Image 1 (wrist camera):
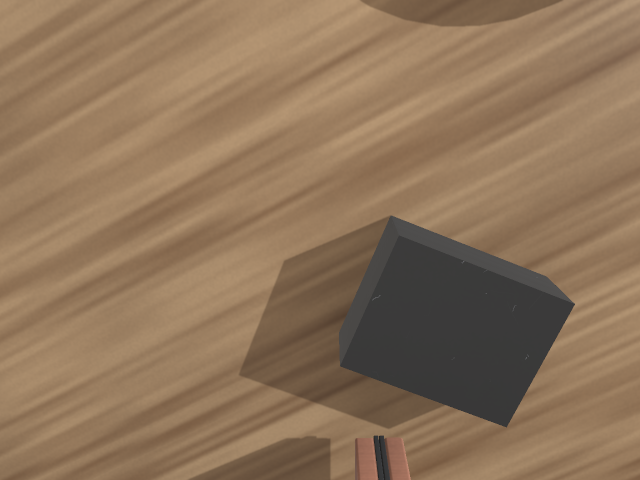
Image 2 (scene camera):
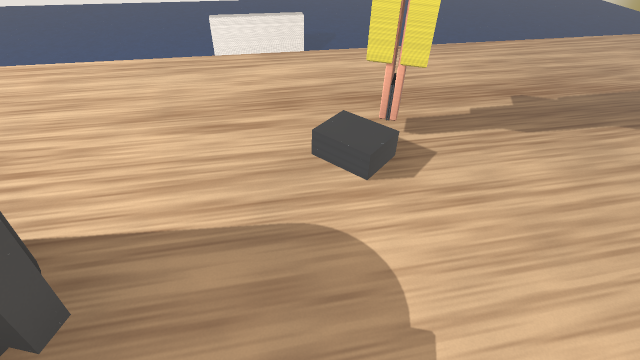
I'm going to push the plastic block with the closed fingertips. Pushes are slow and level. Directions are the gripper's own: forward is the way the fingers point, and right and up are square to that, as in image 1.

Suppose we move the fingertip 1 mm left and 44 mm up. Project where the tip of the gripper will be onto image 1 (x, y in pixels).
(377, 290)

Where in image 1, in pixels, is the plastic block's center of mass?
(447, 319)

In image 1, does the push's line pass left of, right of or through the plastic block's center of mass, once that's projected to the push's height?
Left of it

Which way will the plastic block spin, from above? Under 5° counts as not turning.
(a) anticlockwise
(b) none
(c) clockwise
c

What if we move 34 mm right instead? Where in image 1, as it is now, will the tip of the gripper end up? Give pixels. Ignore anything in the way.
(529, 470)

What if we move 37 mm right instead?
(543, 470)
